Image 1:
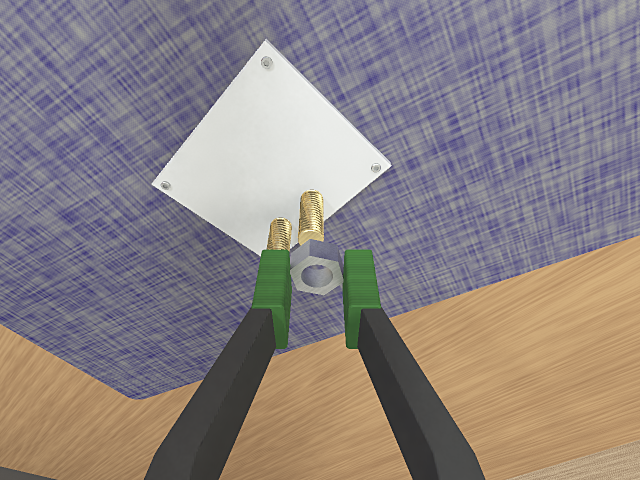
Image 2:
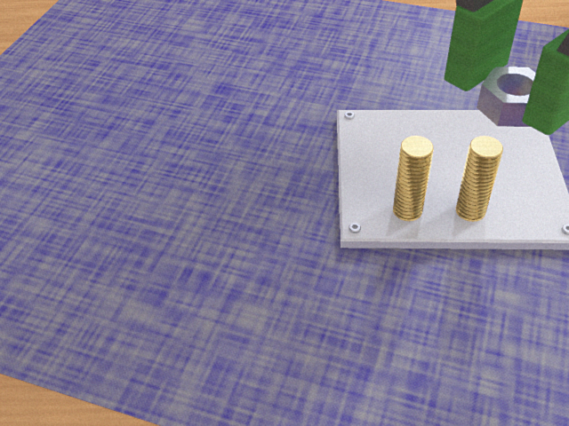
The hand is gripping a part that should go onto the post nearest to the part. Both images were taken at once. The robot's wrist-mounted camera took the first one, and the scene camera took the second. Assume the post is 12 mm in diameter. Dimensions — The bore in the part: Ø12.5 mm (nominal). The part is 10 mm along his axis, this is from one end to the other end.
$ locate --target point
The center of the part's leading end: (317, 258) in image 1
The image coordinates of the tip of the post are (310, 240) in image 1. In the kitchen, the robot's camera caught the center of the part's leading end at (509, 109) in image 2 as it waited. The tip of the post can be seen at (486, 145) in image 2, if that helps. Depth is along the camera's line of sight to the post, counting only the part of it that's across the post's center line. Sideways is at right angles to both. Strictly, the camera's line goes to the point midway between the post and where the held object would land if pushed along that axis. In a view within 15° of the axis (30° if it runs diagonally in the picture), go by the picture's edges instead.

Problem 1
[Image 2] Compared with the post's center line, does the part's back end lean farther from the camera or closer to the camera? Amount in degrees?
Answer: 0°
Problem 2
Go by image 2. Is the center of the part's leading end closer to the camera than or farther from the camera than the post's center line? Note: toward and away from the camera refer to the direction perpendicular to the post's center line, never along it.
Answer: Farther
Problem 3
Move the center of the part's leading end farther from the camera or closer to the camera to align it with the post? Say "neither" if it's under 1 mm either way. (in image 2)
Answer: Closer
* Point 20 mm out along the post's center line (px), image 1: (309, 271)
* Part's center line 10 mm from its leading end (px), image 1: (316, 276)
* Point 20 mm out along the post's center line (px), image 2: (497, 101)
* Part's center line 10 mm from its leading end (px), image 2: (516, 84)
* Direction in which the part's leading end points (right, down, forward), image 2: [0.03, 0.68, 0.73]
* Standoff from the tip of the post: 16.2 mm
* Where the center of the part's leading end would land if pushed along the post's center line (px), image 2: (500, 145)
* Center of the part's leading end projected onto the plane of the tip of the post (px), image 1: (317, 233)
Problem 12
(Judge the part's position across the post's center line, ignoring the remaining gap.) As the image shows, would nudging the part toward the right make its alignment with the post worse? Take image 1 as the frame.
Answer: Yes
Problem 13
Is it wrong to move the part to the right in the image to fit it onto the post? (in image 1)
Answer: Yes
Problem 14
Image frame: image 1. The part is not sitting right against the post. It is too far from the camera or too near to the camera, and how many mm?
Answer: Too near to the camera, by 3.9 mm.
